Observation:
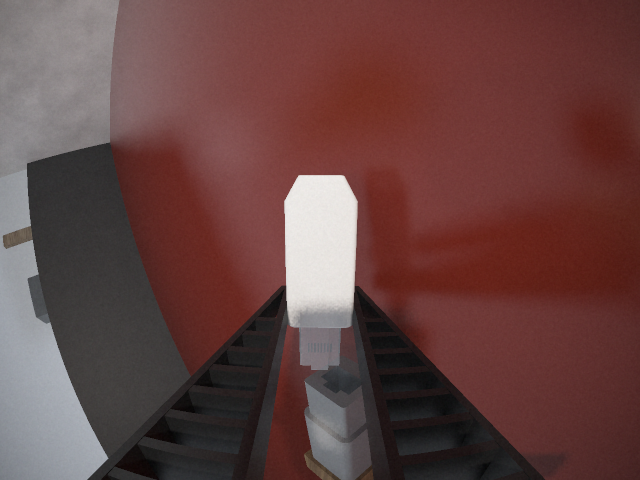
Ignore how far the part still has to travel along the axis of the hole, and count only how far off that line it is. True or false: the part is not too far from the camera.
False
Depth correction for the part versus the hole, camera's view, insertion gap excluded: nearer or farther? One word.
nearer
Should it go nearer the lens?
Yes
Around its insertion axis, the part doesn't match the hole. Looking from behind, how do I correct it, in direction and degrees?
Clockwise by 48°
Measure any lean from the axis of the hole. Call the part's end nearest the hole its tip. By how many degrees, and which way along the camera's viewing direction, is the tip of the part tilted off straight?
5° toward the camera
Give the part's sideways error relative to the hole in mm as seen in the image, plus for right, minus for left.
-6.5 mm
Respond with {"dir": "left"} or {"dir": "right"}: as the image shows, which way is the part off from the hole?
{"dir": "left"}
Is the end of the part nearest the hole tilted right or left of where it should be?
left
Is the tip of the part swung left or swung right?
It's swung left.
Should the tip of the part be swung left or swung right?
It should be swung right.
